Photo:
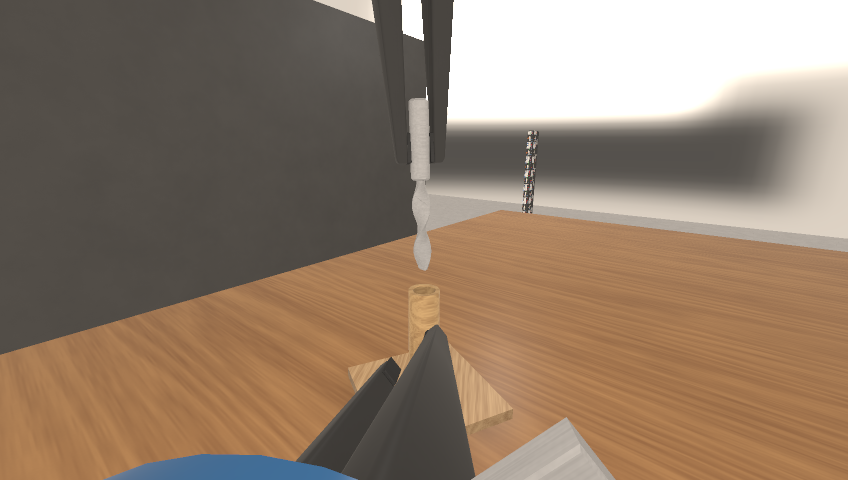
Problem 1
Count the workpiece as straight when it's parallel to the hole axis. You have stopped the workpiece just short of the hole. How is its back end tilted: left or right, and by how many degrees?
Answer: Left, 2°
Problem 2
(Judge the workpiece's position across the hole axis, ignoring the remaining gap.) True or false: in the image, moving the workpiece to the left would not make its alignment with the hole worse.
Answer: False
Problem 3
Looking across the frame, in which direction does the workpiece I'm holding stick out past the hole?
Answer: To the left.
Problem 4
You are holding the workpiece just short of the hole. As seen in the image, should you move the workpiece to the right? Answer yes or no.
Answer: Yes
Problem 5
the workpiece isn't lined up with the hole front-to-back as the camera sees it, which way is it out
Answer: back, away from the camera
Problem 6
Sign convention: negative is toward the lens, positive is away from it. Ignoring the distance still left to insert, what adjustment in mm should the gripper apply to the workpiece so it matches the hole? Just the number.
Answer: -5
